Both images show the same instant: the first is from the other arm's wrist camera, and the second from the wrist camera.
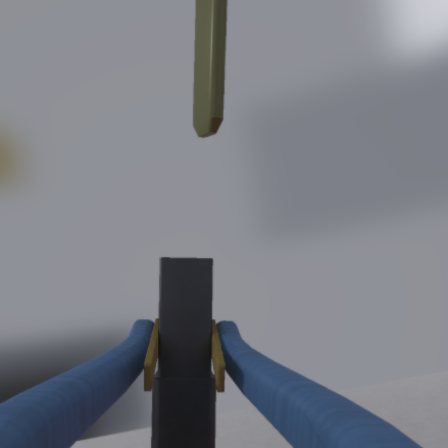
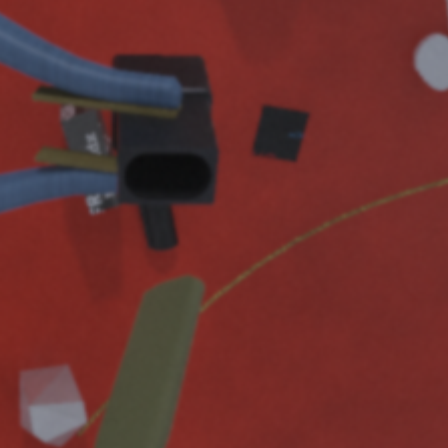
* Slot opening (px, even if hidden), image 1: (186, 263)
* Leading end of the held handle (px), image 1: (207, 135)
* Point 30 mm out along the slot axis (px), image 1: (187, 174)
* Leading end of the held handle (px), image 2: (176, 284)
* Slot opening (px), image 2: (167, 176)
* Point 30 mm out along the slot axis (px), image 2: (174, 232)
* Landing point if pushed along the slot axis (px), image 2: (166, 198)
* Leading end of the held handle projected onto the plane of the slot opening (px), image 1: (205, 264)
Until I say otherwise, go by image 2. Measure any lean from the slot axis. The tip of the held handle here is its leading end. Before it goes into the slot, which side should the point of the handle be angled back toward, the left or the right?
It should be angled back toward the left.
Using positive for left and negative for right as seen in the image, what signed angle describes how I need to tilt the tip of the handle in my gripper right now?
12°
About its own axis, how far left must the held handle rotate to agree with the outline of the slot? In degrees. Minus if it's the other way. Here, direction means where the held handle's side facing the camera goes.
-26
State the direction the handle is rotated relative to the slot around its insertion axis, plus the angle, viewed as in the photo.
counterclockwise, 26°
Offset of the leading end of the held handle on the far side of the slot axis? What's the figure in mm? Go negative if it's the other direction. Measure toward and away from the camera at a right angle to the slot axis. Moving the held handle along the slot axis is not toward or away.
6.2
